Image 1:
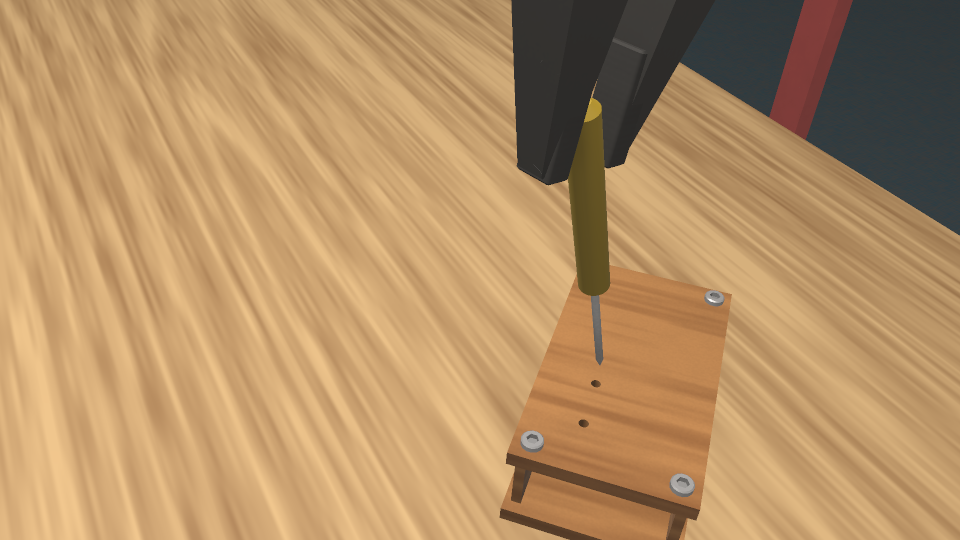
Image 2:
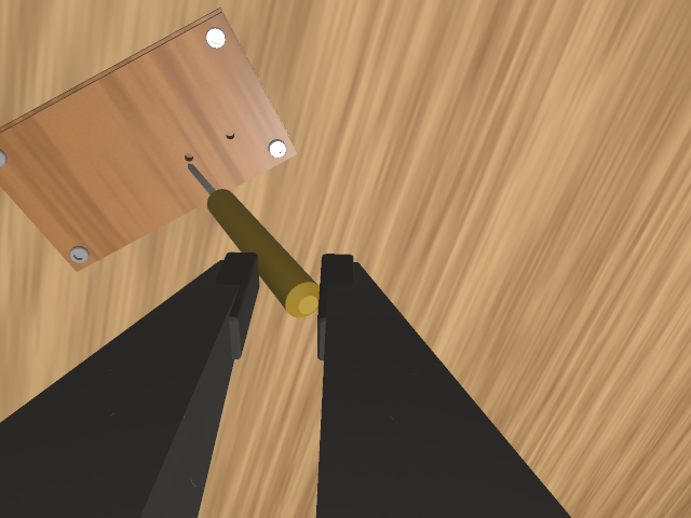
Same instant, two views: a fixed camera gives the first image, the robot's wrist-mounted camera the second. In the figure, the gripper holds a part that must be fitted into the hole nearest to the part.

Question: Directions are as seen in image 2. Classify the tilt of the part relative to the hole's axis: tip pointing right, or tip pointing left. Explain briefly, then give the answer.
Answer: Tip at (188, 164)
50 mm back along its center line: (235, 219)
If it were straight, that would be at (181, 224)
The difference has a component of 53.5 px right
At about 3.99 px/mm, that's 53.5 / 3.99 = 13.4 mm
Its tail end leans asin(13.4 / 50) = 16° that way, so its tip points left
Answer: left
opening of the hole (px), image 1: (595, 383)
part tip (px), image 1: (599, 364)
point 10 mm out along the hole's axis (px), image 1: (600, 359)
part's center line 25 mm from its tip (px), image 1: (596, 312)
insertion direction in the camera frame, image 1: [-0.05, 0.78, 0.62]
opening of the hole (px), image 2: (188, 157)
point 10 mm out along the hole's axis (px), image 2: (187, 166)
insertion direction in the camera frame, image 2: [-0.21, -0.46, 0.86]
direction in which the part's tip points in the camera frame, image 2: [-0.47, -0.43, 0.77]
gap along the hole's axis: 8.1 mm
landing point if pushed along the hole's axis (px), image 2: (189, 157)
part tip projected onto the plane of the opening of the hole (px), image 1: (596, 384)
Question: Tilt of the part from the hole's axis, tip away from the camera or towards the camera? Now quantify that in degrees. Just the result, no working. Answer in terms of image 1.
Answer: 13° away
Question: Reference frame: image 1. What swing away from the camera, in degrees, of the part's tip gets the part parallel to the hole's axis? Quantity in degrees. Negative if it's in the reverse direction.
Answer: -13
